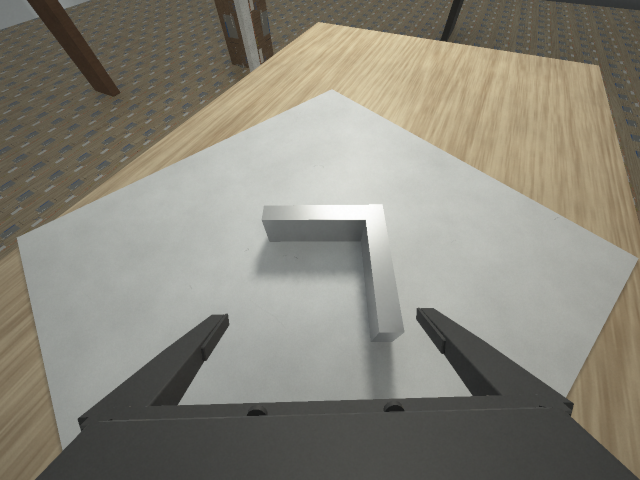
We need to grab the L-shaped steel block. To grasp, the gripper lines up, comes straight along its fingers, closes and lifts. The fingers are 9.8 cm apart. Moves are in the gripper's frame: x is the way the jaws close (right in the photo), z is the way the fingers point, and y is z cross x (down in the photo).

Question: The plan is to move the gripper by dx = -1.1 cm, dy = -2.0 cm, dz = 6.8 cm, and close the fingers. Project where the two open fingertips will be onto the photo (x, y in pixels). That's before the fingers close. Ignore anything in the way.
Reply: [243, 250] and [369, 246]

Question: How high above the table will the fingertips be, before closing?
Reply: 2.1 cm

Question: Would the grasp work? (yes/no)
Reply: no

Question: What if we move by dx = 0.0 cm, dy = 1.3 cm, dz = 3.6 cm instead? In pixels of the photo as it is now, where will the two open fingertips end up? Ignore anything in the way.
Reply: [250, 308] and [394, 303]

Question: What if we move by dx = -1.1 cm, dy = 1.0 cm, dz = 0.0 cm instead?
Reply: [209, 336] and [393, 331]

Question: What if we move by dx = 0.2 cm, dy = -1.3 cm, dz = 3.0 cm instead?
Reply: [246, 275] and [401, 271]

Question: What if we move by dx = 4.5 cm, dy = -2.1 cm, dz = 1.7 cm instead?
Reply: [314, 267] and [485, 262]
